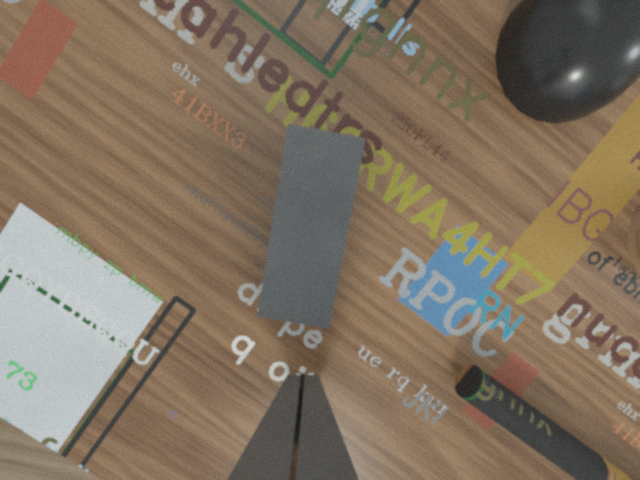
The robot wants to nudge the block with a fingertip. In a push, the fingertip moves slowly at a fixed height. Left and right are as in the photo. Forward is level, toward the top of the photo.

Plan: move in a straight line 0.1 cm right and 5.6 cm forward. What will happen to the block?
It slides along with almost no turn.
